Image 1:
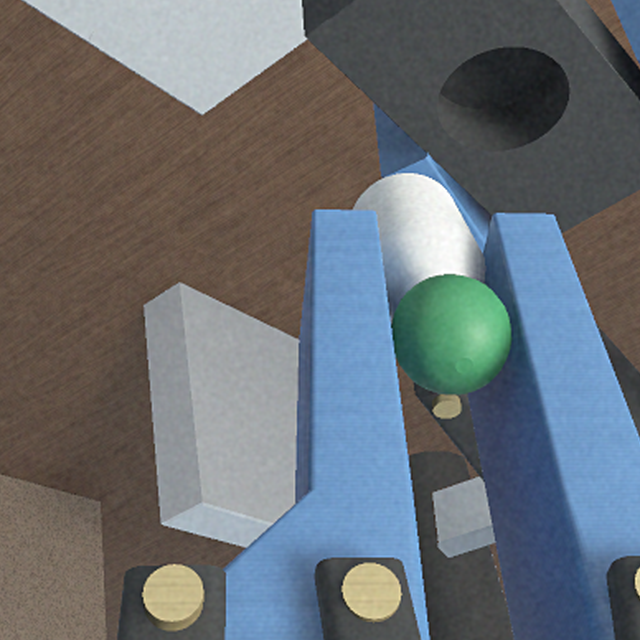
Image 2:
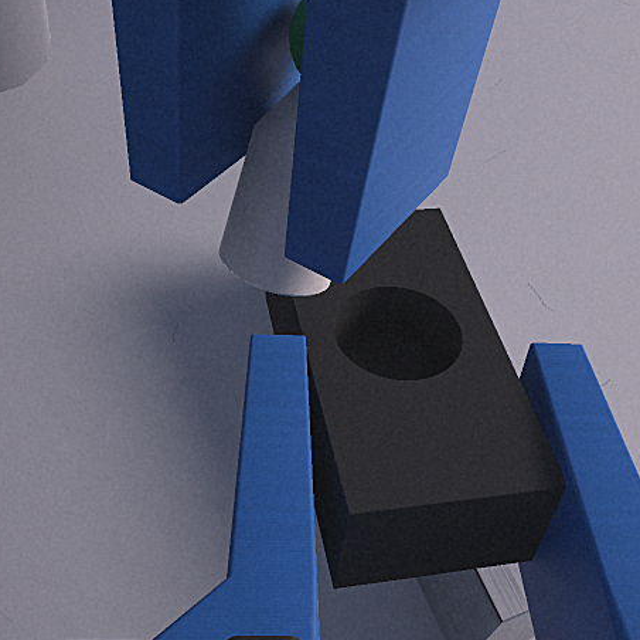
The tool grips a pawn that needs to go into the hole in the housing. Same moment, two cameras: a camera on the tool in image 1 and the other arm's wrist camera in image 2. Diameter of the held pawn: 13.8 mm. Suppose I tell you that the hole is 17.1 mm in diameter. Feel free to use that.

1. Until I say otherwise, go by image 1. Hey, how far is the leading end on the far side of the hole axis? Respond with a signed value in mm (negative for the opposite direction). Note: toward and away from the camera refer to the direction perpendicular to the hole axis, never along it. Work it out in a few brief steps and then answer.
Image 1: leading end at (402, 222), hole at (503, 101)
Image 2: leading end at (273, 268), hole at (397, 331)
Let g be the gap along the axis, d the offset away from image 1's camera, and s the offset to the right in image 1
s ≈ -15.7 mm
In image 1 it looks 11.2 mm out along the axis: 0.64 g + 0.76 d + 0.07 s = 11.2
In image 2 it looks 4.1 mm out along the axis: 0.71 g - 0.7 d - 0.03 s = 4.1
Solving: g = 11.5 mm, d = 6.5 mm
Answer: 6.5
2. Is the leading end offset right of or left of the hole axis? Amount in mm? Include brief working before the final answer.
Leading end at (402, 222), hole at (503, 101)
Gap along the axis ≈ 11.4 mm
Pushed straight in, it lands at (393, 162)
Its miss has a component of 120.4 px left
Scale that way ≈ 7.65 px/mm
Offset = 120.4 / 7.65 = 15.7 mm
Answer: Left, 15.7 mm
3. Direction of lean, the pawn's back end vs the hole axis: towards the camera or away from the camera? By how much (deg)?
Towards, 19°
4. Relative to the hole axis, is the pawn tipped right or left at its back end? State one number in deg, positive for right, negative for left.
8
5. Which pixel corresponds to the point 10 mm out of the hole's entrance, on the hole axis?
(517, 151)
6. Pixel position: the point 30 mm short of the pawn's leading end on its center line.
(454, 343)
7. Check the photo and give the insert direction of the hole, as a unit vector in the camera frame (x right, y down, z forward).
[-0.05, -0.67, 0.74]
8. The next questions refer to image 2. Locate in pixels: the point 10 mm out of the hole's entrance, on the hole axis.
(410, 274)
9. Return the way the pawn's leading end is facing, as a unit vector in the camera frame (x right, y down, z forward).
[-0.30, 0.85, 0.44]
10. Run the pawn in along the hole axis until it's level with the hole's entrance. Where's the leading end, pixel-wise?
(268, 335)
